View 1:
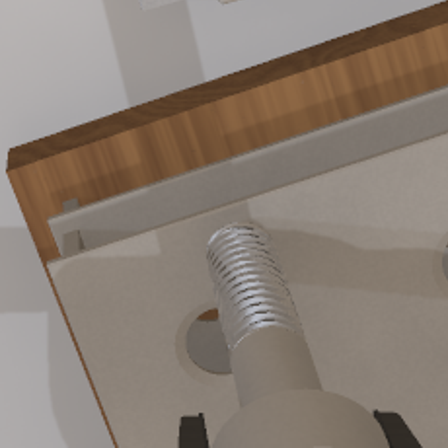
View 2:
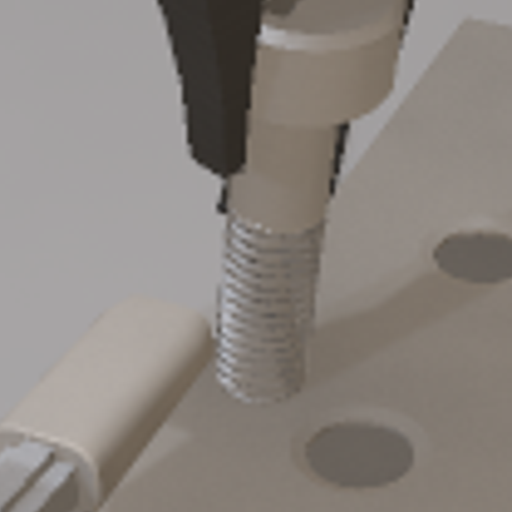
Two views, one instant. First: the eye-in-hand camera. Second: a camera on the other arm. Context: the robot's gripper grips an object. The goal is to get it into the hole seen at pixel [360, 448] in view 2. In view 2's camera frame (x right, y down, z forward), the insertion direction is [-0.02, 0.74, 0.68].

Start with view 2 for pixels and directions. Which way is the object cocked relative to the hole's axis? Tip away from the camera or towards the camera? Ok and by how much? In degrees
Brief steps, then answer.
If it were straight, the object would be seen about 54° from end-on
It's seen about 48° from end-on
Its rear end leans 54 - 48 = 6° towards the camera, so its tip points away from the camera
So: Away, 6°
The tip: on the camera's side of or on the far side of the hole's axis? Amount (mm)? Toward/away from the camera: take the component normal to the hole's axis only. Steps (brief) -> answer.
View 2: tip at (259, 374), hole at (360, 448)
View 1: tip at (239, 249), hole at (223, 343)
Let g be the gap along the axis, d the offset away from view 2's camera, and s the offset to the right in view 2
s ≈ -12.5 mm
In view 2 it looks 9.0 mm out along the axis: 0.78 g + 0.62 d + 0.02 s = 9.0
In view 1 it looks 7.1 mm across the axis (right is positive): 0.9 d + 0.43 s = 7.1
Solving: g = 0.8 mm, d = 13.9 mm
So: Far side, 13.9 mm
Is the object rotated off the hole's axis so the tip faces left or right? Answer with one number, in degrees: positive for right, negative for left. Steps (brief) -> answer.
Tip at (259, 374)
50 mm back along its center line: (296, 26)
If it were straight, that would be at (249, 0)
The difference has a component of 47.2 px right
At about 9.2 px/mm, that's 47.2 / 9.2 = 5.1 mm
Its rear end leans asin(5.1 / 50) = 6° that way, so its tip points left
So: -6
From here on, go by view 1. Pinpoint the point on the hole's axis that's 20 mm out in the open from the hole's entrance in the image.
(244, 415)
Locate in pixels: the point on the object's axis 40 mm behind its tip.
(289, 427)
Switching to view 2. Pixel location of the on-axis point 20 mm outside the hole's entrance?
(362, 310)
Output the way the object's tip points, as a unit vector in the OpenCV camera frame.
[-0.13, 0.66, 0.74]
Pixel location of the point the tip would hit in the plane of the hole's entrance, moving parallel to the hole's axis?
(259, 380)
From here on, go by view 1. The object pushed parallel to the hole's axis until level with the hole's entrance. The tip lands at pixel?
(238, 246)
